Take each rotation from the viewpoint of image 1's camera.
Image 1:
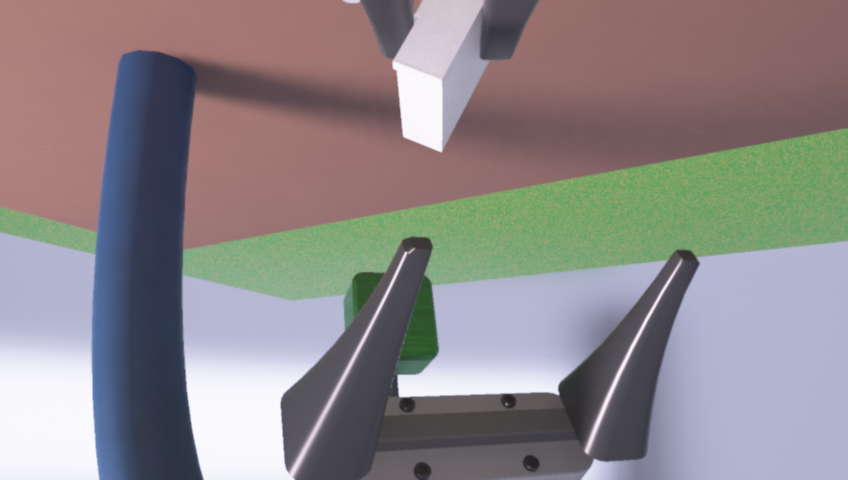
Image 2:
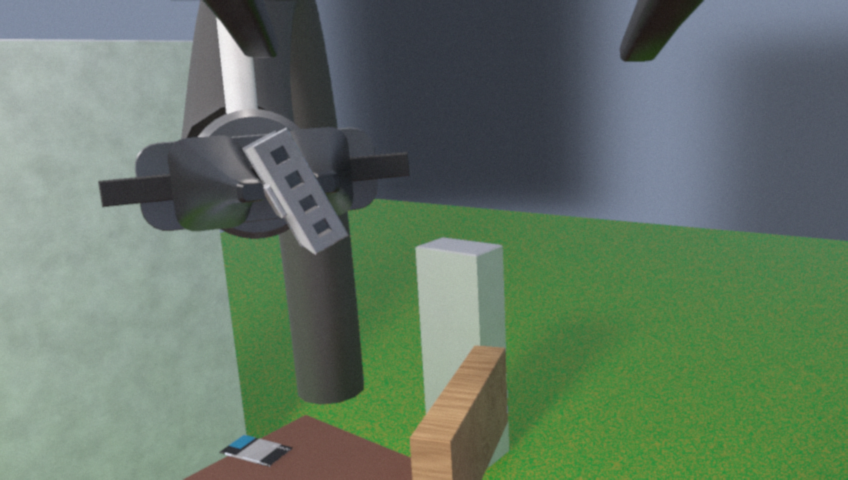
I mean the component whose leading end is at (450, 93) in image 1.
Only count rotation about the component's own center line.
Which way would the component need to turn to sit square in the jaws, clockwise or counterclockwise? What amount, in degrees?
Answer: counterclockwise, 24 degrees

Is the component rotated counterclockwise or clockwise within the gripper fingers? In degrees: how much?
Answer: clockwise, 24 degrees
